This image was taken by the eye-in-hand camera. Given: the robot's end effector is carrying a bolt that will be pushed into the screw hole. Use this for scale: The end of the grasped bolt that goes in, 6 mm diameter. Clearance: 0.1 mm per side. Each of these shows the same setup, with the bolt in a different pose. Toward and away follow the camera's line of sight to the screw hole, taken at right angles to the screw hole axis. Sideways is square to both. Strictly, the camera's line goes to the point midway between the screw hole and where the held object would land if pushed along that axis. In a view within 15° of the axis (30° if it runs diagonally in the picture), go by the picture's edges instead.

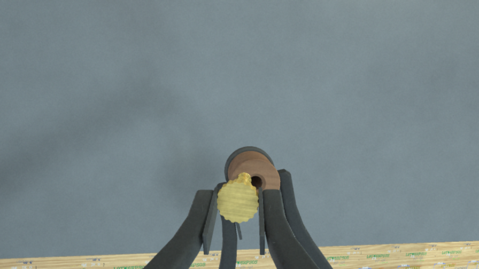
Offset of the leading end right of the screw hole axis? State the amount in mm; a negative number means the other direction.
-4
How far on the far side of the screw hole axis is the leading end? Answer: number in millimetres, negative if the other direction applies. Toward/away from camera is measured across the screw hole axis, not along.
-4
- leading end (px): (244, 179)
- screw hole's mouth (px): (255, 183)
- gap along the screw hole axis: 1 mm

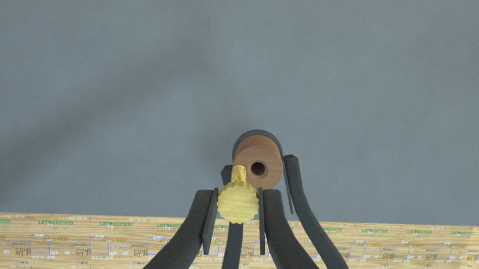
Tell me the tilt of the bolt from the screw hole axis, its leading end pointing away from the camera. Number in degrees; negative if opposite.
-2.5
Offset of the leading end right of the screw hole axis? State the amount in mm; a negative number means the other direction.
-8
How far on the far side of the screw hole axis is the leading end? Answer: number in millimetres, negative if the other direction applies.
1
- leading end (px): (238, 171)
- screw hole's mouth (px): (257, 170)
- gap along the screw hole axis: 1 mm

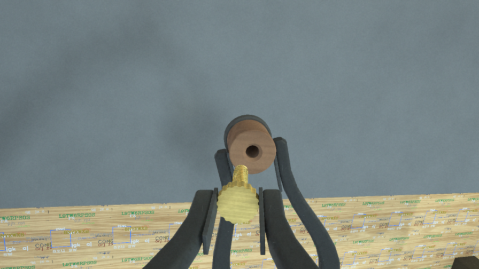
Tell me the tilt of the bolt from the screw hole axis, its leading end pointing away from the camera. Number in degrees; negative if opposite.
2.0
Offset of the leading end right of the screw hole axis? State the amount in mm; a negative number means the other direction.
-7
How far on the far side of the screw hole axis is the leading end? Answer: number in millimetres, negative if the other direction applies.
2
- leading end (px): (241, 171)
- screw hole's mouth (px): (252, 152)
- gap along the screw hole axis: 12 mm

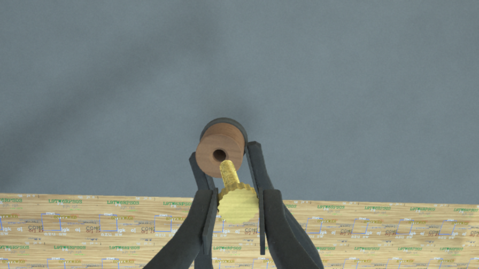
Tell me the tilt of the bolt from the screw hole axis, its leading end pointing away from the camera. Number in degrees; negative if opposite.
-1.3
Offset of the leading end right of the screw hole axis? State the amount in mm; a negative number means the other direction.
4
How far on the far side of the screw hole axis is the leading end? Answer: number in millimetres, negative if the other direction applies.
-2
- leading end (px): (226, 166)
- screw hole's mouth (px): (218, 156)
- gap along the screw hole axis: 11 mm

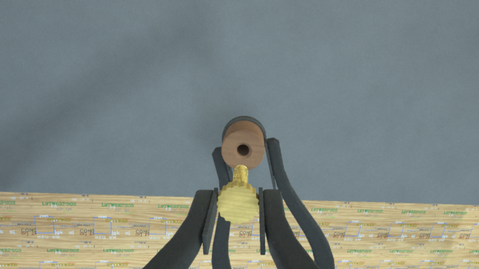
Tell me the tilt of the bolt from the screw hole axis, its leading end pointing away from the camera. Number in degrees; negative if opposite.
0.1
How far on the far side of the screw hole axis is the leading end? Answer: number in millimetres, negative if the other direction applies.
0
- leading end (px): (241, 171)
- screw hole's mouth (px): (242, 151)
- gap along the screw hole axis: 25 mm

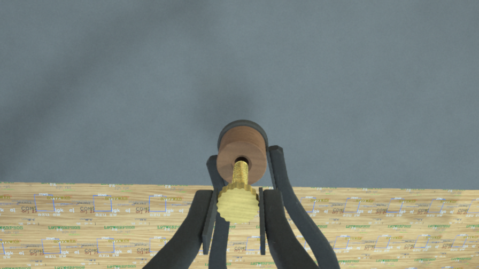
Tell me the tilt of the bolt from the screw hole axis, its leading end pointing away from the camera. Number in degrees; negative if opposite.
0.0
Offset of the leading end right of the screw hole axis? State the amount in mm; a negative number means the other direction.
0
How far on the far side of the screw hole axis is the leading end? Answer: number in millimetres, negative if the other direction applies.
0
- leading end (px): (241, 166)
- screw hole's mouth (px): (241, 164)
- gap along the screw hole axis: 2 mm

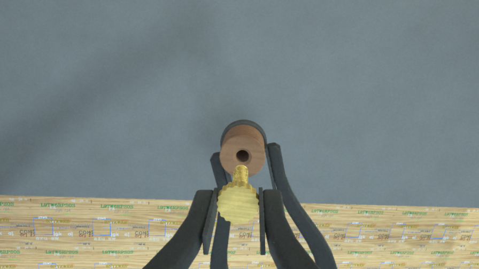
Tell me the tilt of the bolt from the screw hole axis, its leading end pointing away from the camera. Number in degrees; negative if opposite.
0.0
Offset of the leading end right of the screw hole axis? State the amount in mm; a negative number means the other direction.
0
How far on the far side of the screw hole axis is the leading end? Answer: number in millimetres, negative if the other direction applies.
0
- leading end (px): (241, 171)
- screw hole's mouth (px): (242, 157)
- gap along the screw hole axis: 16 mm

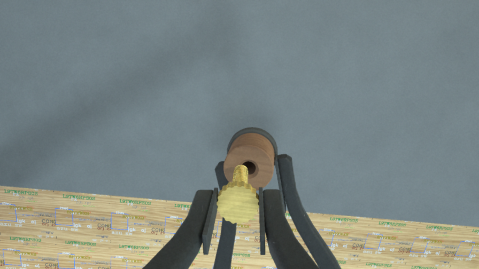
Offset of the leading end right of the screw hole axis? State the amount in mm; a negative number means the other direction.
-3
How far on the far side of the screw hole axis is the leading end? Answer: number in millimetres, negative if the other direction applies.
1
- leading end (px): (241, 171)
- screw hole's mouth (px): (248, 169)
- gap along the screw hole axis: 2 mm
